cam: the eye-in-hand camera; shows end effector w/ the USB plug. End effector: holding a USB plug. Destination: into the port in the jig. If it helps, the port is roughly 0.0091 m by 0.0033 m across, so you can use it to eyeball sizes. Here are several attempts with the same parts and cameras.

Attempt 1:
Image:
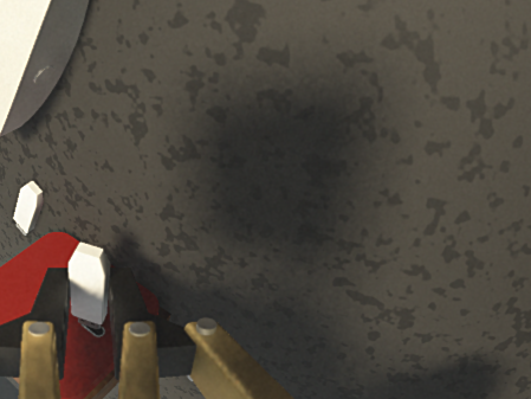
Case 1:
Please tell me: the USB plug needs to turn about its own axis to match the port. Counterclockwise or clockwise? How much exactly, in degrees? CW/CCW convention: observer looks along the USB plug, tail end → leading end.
21° clockwise
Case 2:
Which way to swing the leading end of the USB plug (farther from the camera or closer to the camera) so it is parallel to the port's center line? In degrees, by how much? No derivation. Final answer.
0°
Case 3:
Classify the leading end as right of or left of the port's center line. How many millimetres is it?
1.1 mm left
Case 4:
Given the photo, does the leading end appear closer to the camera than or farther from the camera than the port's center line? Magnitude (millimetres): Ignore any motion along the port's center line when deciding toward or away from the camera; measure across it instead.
1.0 mm farther

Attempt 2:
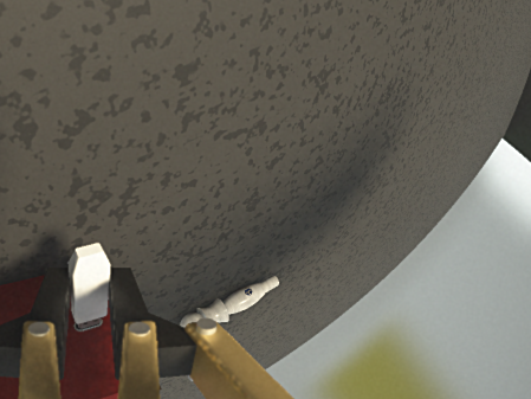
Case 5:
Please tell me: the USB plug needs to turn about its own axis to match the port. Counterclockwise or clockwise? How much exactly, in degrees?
0°
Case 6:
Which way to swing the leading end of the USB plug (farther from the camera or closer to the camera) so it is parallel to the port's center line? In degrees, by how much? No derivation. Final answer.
0°
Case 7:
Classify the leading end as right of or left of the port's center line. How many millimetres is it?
0.4 mm right
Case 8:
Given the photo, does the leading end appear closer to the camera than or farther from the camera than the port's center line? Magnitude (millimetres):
0.1 mm closer

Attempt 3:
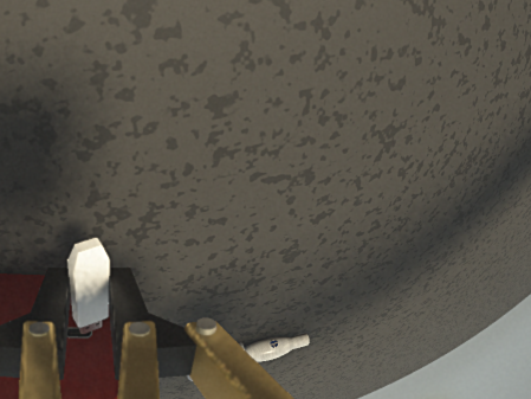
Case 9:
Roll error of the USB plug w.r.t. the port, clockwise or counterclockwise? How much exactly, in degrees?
24° counterclockwise
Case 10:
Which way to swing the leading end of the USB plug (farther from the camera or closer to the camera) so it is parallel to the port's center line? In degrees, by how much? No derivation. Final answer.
5° farther
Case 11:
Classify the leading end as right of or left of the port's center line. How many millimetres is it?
4.5 mm right
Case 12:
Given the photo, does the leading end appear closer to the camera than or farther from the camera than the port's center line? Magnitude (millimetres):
0.5 mm closer

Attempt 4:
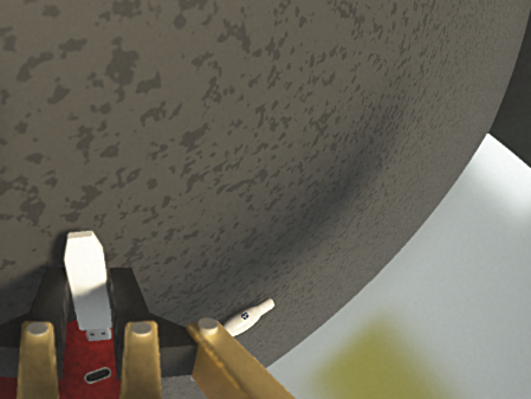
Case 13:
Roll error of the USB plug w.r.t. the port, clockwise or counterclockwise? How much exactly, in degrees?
22° clockwise
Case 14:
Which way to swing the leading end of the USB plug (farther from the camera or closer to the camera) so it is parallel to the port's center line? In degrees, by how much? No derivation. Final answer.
17° farther
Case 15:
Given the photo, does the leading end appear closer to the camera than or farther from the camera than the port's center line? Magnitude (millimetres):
7.2 mm farther

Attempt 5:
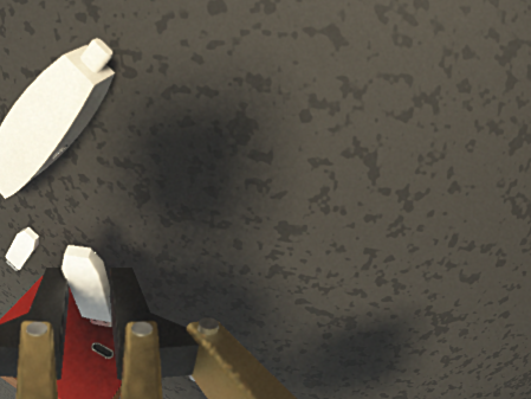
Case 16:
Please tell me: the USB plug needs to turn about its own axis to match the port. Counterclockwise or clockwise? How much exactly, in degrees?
15° clockwise
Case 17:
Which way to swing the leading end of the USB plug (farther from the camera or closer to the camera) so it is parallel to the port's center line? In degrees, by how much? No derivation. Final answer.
4° closer
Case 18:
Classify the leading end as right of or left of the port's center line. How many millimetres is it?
2.5 mm left
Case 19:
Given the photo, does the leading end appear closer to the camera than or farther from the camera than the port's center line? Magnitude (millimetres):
3.0 mm closer

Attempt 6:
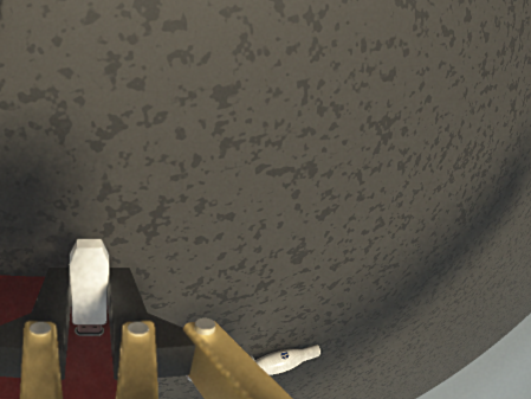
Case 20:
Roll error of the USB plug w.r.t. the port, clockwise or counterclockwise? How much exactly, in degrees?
0°
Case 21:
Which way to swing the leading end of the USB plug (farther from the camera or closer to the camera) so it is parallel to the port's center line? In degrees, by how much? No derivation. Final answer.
0°
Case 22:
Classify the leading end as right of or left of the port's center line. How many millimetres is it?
0.0 mm
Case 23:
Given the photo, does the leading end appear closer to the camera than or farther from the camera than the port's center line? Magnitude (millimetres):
0.2 mm closer

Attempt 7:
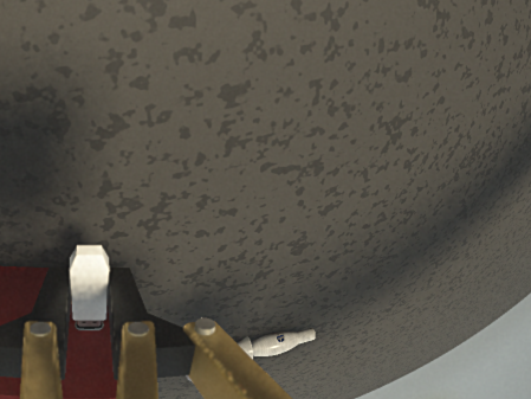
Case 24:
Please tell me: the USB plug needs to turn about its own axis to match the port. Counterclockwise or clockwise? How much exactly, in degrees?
0°
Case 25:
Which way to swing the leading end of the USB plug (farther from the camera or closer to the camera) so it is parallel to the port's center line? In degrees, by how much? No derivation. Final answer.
0°
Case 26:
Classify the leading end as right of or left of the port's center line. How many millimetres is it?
0.0 mm
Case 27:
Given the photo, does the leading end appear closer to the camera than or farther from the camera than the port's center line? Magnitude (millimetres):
0.0 mm

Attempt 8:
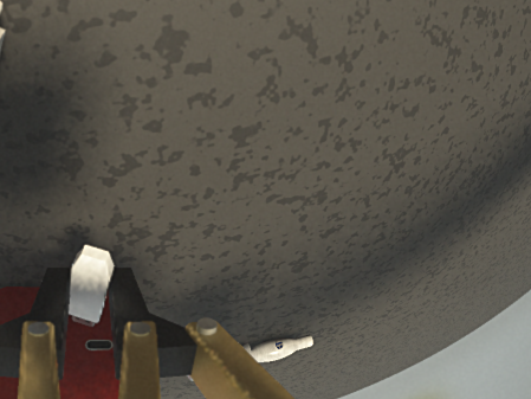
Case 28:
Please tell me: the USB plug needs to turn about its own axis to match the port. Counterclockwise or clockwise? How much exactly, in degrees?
18° counterclockwise
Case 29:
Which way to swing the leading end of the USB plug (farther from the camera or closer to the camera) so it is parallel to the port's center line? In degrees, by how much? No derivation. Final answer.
0°
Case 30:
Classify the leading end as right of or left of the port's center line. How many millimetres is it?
5.8 mm left
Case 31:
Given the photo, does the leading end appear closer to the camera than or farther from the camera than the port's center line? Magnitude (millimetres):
4.4 mm farther
